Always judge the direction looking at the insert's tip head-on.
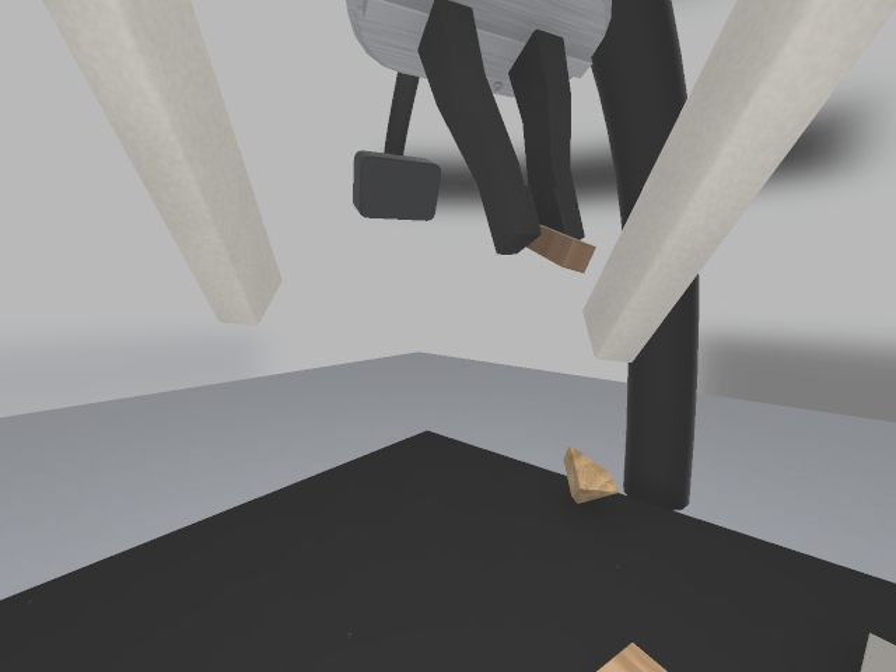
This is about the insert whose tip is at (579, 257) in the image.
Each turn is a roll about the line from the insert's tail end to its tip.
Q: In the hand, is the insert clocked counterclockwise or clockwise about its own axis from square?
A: Clockwise
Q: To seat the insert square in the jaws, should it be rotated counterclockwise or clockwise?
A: Counterclockwise
